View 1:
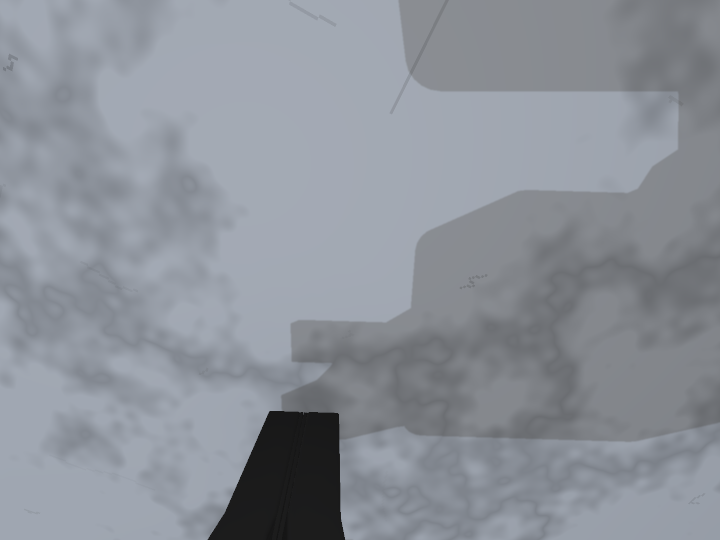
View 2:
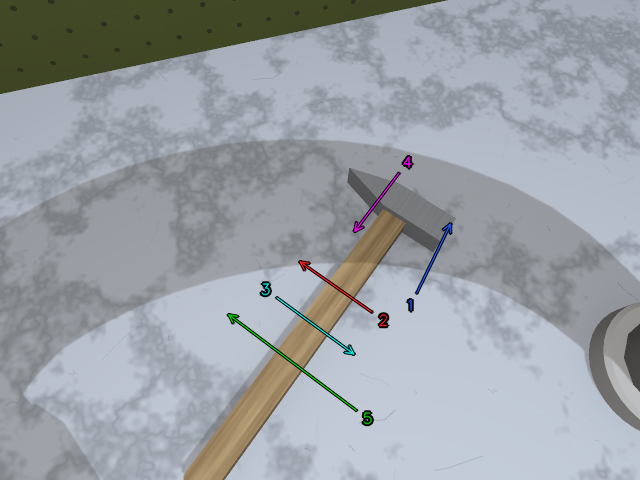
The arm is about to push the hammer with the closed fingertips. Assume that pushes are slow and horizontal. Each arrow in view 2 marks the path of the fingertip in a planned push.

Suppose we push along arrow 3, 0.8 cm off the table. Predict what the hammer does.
It slides, and turns counterclockwise by about 25° (seen from above).
